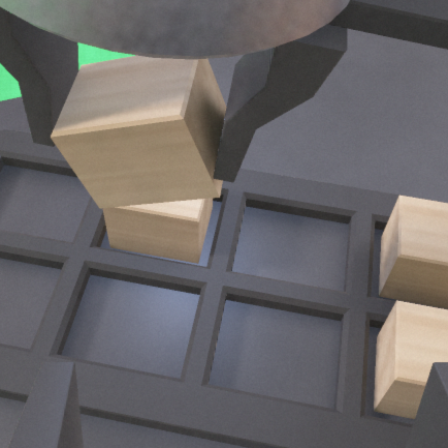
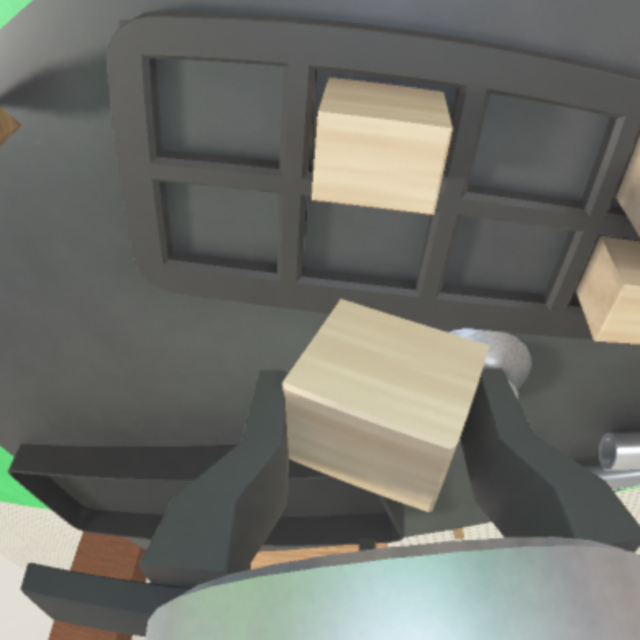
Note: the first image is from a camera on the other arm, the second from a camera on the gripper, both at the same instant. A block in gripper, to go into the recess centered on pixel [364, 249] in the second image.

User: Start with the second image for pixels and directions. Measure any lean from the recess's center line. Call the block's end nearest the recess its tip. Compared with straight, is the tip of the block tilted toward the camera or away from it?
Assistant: The tip is tilted 3° away from the camera.
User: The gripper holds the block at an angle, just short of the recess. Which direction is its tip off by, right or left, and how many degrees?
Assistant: Right, 19 degrees
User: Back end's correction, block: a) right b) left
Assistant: a
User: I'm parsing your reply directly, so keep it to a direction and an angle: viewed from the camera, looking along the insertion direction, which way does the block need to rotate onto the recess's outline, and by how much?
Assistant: clockwise 3°
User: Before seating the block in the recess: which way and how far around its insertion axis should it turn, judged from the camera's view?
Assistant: clockwise 3°
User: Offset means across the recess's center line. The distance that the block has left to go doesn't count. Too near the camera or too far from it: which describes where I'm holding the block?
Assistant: Too near the camera.
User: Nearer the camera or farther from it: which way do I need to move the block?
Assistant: Farther from it.
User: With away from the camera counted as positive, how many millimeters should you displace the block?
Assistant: 14.8 mm
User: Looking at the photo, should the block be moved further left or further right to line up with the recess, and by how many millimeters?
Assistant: Further left, 12.7 mm
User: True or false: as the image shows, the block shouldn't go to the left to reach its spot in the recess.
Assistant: False
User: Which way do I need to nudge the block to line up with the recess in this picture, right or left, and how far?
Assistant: Left, 12.7 mm
